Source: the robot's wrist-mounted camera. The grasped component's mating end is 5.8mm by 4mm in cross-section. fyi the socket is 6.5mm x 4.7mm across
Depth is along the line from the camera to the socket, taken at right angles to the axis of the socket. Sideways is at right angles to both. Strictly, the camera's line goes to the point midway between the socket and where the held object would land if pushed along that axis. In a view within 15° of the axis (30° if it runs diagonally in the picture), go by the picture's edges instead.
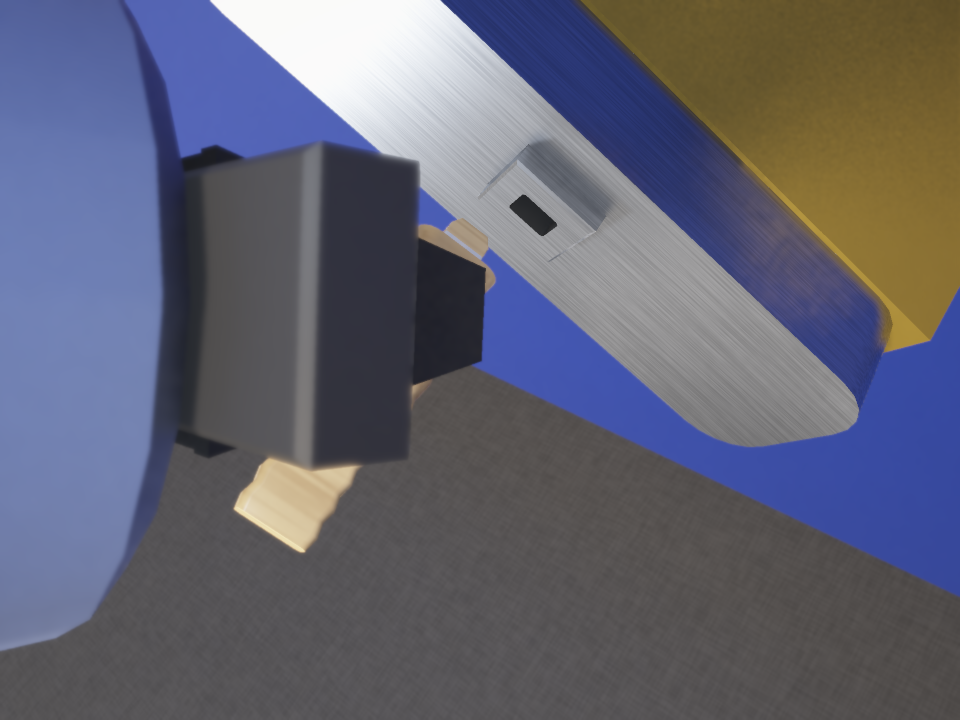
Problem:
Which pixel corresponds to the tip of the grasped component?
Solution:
(471, 231)
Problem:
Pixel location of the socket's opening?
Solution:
(533, 215)
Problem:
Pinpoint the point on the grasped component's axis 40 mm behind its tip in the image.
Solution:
(295, 492)
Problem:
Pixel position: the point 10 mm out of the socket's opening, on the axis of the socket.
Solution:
(496, 265)
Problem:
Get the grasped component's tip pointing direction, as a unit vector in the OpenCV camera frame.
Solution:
[0.48, -0.77, 0.41]
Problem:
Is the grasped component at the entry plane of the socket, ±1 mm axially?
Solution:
no
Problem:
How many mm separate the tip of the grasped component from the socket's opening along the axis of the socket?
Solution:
9.7 mm
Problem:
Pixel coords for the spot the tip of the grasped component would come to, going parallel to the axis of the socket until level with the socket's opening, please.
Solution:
(508, 183)
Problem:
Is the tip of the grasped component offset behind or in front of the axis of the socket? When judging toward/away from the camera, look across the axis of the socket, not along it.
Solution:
in front
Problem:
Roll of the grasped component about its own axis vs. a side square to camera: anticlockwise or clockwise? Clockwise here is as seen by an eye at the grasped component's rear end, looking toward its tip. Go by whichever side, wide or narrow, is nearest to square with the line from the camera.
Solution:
clockwise
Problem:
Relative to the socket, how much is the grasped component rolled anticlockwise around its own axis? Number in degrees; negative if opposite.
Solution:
3.1
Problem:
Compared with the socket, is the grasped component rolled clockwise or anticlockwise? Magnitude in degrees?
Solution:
anticlockwise, 3.1 deg
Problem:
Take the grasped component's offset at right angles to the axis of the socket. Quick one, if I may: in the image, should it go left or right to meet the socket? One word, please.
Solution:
right
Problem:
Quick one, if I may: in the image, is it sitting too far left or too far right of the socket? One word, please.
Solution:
left
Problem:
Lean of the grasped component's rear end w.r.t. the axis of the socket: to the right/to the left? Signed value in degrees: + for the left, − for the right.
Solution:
-2.7
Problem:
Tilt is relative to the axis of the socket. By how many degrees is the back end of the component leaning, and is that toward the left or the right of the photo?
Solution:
2.7°, toward the right.
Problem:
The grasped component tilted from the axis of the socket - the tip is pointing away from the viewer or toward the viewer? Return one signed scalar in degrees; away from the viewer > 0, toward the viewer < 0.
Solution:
-0.8
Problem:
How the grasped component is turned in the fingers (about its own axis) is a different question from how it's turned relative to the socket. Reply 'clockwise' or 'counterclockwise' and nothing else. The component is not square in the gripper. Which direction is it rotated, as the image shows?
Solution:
counterclockwise
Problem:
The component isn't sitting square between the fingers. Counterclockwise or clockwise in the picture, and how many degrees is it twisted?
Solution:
Counterclockwise, 28.0°
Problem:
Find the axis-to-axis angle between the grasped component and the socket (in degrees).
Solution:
2.8 deg
